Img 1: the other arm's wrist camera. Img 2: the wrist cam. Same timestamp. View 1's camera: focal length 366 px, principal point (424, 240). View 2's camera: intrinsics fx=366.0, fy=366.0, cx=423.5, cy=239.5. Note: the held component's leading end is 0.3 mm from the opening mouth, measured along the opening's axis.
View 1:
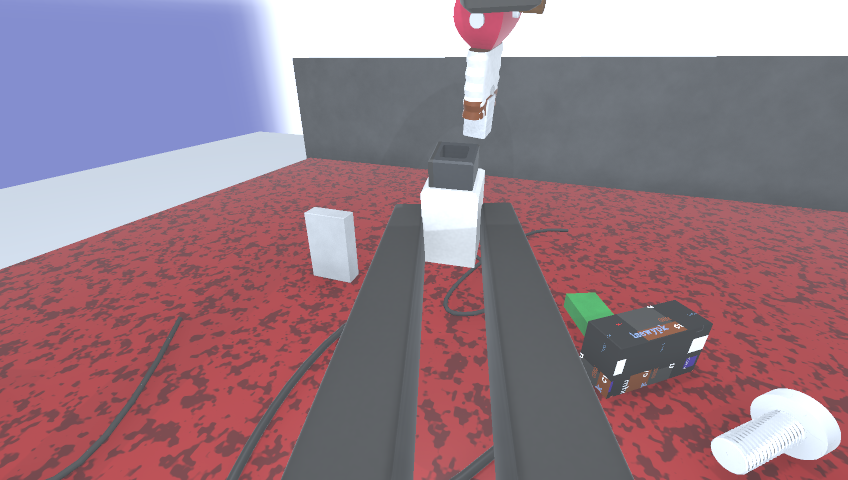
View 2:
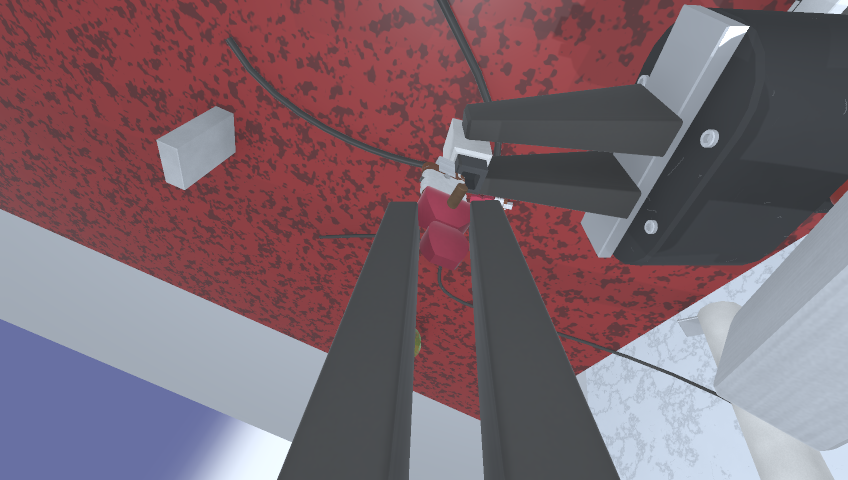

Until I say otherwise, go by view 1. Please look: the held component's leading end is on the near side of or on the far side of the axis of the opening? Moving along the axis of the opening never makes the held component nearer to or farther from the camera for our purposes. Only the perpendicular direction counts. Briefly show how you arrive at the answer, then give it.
View 1: tip at (477, 133), opening at (454, 151)
View 2: tip at (443, 165), opening at (468, 180)
Let g be the gap along the axis, d the offset away from view 1's camera, and s the offset to the right in view 1
s ≈ 4.7 mm
In view 1 it looks 3.9 mm out along the axis: 0.9 g + 0.44 d - 0.01 s = 3.9
In view 2 it looks -6.9 mm across the axis (right is positive): -0.96 d + 0.27 s = -6.9
Solving: g = 0.2 mm, d = 8.5 mm
So: Far side
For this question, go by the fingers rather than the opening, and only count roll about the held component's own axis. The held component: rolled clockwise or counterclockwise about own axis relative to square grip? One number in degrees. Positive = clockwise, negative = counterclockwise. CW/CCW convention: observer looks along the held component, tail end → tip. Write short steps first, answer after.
Across its tip, its midline runs from (466, 131) to (487, 135)
Square in the fingers, that would run from (465, 133) to (488, 133)
So it's rolled about 27° clockwise
So: 27
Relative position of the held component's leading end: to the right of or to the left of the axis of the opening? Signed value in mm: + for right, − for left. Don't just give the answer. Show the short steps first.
Tip at (477, 133), opening at (454, 151)
Gap along the axis ≈ 0.3 mm
Pushed straight in, it lands at (476, 134)
Its miss has a component of 21.8 px right
Scale that way ≈ 4.65 px/mm
Offset = 21.8 / 4.65 = 4.7 mm
So: 4.7
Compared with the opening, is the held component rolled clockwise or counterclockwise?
Clockwise
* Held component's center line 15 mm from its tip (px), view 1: (484, 60)
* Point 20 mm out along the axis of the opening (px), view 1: (455, 44)
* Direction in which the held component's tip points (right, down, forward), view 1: [-0.01, 0.78, 0.63]
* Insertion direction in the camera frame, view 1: [0.04, 0.77, 0.63]
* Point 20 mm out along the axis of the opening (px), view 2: (473, 224)
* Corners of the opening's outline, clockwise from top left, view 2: (462, 171), (480, 175), (474, 190), (456, 186)
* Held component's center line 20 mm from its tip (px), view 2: (443, 205)
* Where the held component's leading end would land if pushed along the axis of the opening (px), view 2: (443, 164)
